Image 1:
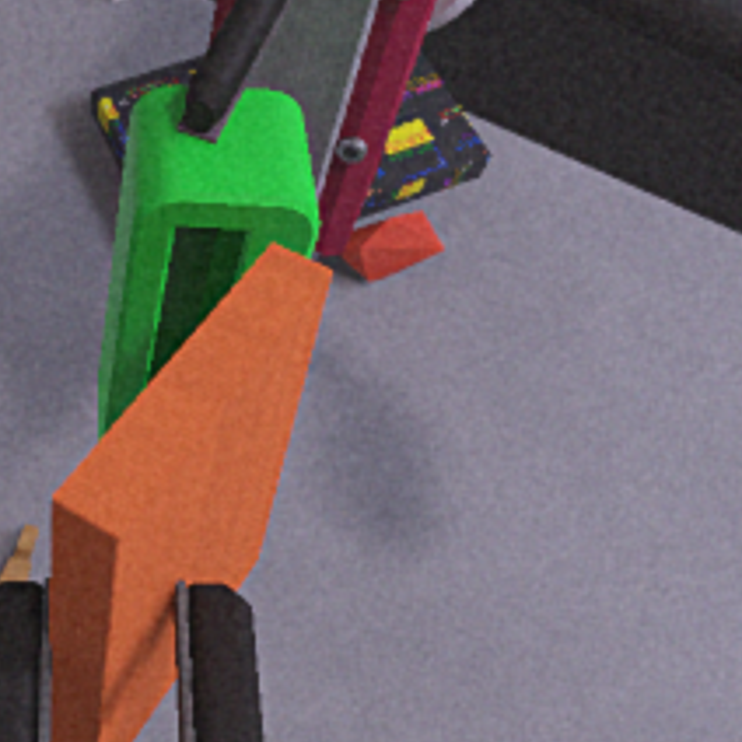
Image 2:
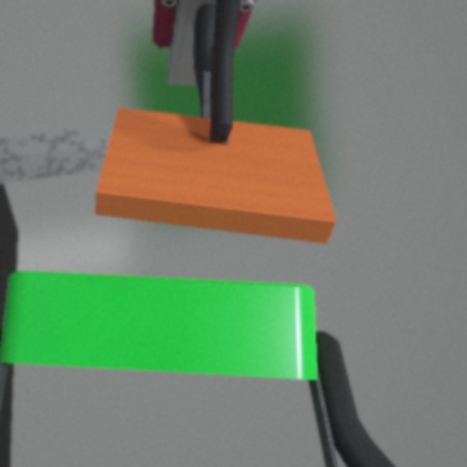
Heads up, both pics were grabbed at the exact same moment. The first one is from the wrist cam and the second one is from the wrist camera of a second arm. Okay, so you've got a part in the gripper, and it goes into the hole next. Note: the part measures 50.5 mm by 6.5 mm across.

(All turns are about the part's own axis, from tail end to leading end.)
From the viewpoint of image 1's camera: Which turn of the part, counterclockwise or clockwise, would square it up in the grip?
counterclockwise
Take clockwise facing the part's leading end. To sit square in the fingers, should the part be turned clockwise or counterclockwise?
clockwise
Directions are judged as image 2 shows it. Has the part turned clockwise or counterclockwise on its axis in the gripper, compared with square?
counterclockwise
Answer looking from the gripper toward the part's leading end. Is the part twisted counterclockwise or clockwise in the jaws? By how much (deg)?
2 degrees clockwise
